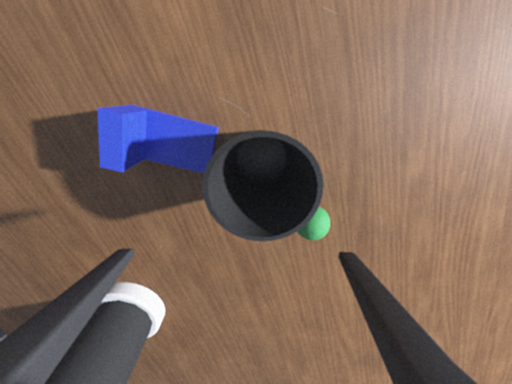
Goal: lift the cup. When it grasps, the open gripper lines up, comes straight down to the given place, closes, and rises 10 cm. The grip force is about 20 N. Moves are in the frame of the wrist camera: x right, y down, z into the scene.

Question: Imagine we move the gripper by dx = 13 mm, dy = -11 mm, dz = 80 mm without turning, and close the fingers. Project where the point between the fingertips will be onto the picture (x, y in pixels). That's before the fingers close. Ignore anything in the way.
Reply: (260, 212)

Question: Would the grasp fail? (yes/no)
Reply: yes
